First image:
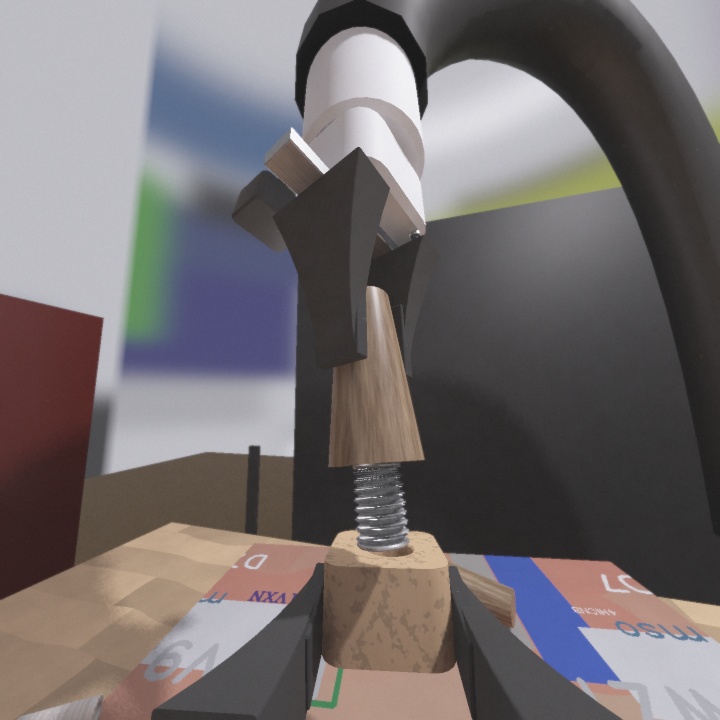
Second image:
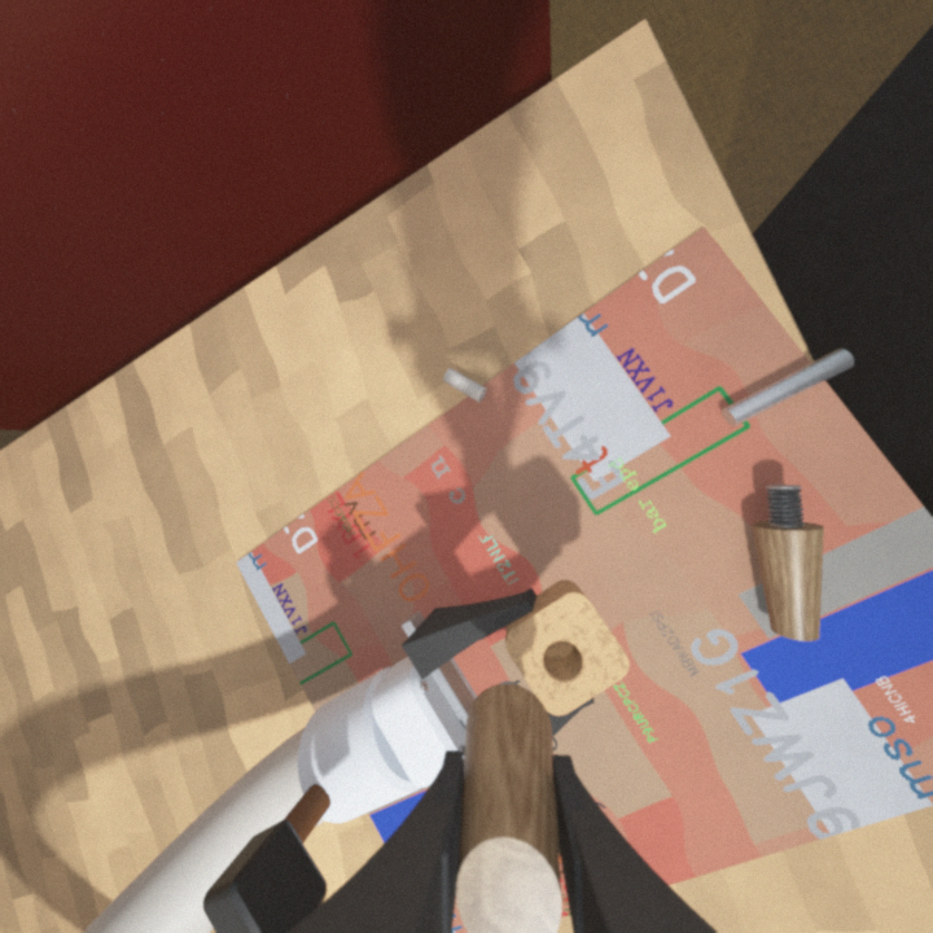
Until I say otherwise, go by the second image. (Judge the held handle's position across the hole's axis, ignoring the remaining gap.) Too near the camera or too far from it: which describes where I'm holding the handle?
Too far from it.
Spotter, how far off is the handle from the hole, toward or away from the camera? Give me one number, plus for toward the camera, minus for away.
-9.7 mm
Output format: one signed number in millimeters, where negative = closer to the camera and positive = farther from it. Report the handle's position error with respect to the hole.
9.7
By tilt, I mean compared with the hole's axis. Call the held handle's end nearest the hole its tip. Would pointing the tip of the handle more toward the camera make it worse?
No
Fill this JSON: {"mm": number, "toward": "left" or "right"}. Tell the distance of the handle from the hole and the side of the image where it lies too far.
{"mm": 25.3, "toward": "left"}
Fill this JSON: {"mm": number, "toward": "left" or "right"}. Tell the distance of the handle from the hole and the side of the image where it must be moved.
{"mm": 25.3, "toward": "right"}
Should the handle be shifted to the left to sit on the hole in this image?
No
